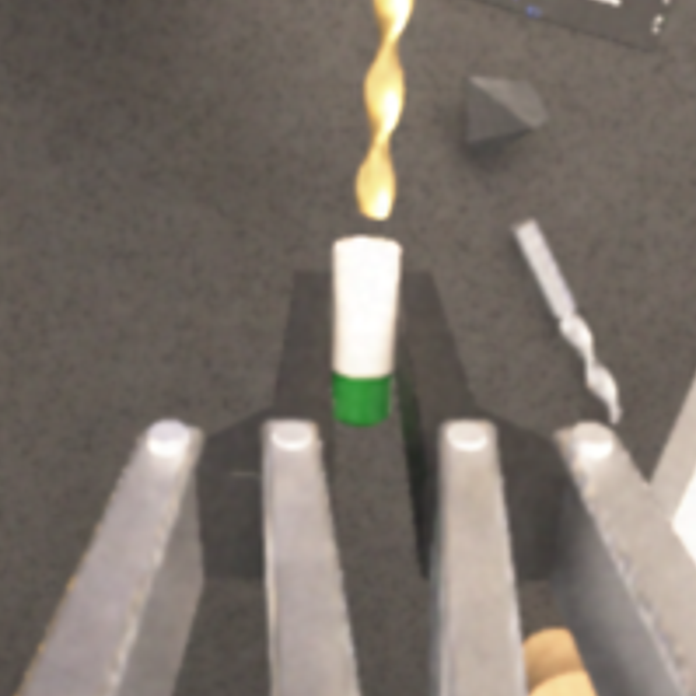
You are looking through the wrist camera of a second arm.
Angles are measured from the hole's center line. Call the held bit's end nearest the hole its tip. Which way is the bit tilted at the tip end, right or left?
Left
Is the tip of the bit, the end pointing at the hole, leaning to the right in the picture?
No
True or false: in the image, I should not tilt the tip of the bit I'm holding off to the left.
True
